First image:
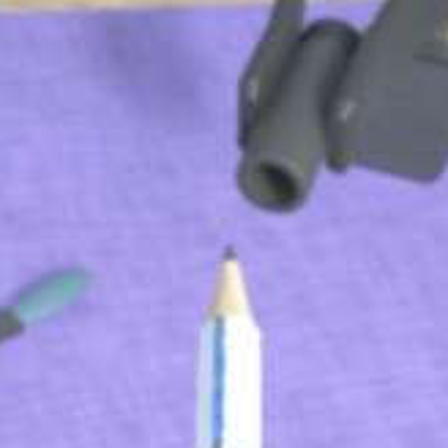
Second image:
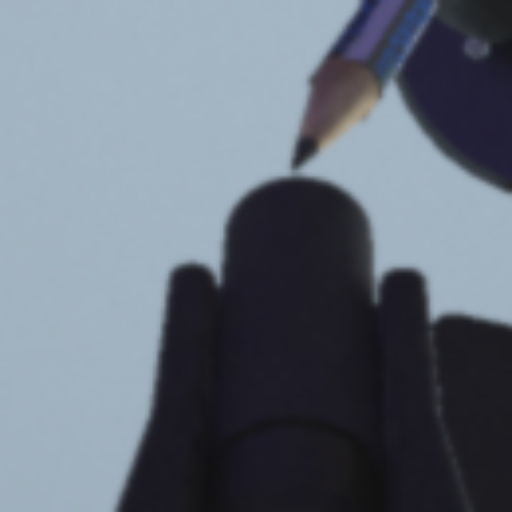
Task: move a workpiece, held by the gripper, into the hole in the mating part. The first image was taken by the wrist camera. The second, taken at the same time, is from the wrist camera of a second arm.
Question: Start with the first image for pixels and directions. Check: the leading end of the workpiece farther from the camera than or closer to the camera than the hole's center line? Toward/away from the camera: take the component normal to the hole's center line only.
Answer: closer
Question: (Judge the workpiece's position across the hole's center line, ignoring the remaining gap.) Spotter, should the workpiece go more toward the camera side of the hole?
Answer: No
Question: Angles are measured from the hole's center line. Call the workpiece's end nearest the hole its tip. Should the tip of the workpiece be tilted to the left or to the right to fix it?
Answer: The tip should be tilted to the right.
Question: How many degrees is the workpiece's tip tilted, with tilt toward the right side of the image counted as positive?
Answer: -18°
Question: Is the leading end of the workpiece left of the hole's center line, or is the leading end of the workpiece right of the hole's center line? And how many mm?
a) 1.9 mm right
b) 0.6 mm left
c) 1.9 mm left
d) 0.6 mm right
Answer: c
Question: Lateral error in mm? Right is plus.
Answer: -1.9 mm
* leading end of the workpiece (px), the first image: (229, 245)
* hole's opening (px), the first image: (270, 186)
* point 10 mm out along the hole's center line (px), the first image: (251, 228)
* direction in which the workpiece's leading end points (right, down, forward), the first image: [0.03, -0.85, 0.53]
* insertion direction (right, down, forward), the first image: [0.34, -0.80, 0.50]
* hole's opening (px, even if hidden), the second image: (298, 237)
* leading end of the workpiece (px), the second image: (294, 167)
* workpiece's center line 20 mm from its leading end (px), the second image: (354, 73)
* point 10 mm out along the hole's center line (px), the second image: (299, 174)
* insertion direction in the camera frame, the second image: [-0.02, 0.39, -0.92]
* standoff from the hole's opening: 19.2 mm
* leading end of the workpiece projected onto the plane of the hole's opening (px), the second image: (291, 285)
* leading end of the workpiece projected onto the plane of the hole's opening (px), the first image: (268, 162)
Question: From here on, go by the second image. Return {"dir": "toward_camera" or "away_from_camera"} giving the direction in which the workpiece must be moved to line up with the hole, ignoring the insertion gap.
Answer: {"dir": "toward_camera"}
